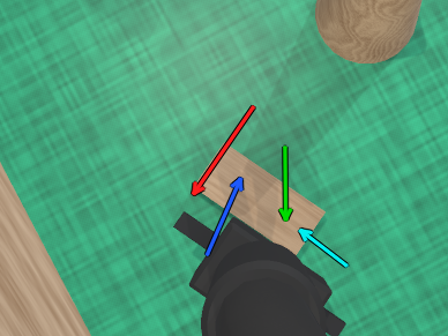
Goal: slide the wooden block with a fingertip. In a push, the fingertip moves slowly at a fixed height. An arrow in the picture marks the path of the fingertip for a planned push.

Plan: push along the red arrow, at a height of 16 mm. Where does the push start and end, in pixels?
From (253, 107) to (193, 193)

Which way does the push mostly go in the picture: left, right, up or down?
down

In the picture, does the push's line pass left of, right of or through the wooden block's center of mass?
Left of it

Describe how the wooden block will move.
It slides, and turns counterclockwise by about 45° (seen from above).
